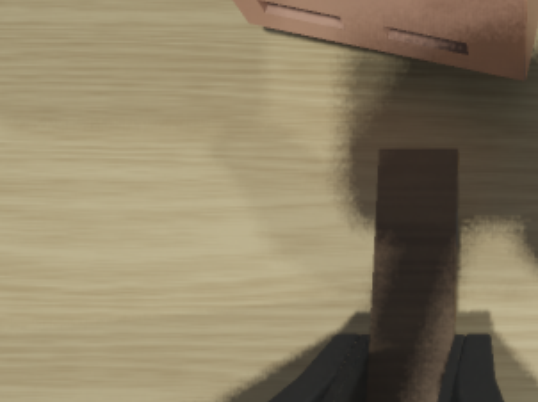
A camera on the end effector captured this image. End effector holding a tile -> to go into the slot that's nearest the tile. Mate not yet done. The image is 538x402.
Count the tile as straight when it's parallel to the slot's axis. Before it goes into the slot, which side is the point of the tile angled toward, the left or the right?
It's angled toward the left.
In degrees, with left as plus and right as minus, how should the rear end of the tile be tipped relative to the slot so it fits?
+11°
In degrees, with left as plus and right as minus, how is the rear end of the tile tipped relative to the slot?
-11°
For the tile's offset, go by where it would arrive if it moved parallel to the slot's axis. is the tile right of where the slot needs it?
yes
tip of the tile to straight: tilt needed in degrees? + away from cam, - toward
-5°
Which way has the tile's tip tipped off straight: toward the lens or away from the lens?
Away from the lens, by 5°.
